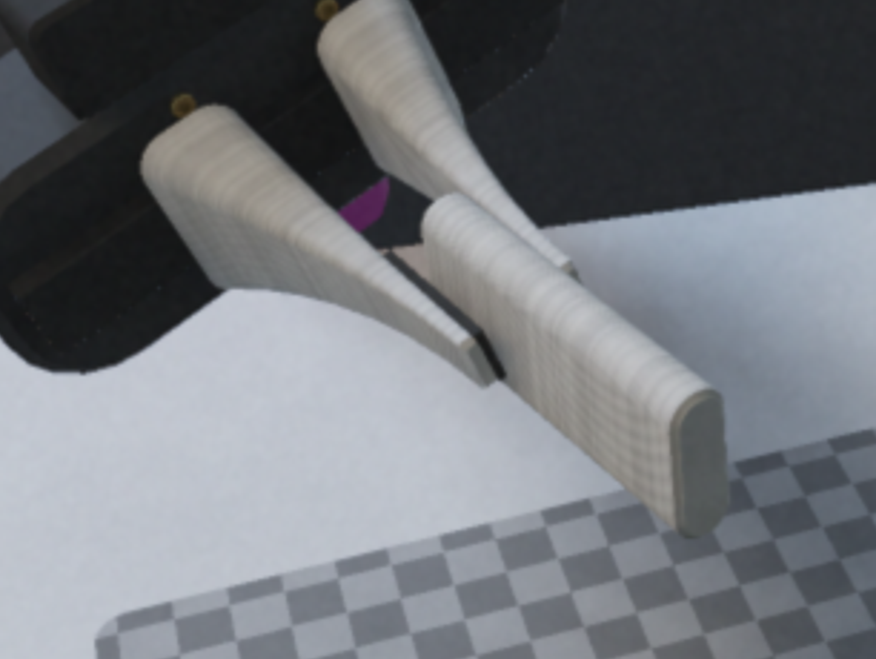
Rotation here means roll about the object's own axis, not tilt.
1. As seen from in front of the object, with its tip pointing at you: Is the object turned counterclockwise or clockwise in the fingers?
Clockwise

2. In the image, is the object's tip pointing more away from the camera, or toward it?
Toward

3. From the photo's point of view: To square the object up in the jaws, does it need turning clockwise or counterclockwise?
Counterclockwise

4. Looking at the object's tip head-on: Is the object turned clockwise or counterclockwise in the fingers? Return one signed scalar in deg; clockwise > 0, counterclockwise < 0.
17

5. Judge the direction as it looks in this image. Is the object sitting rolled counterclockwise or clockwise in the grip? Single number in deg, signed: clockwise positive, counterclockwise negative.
17
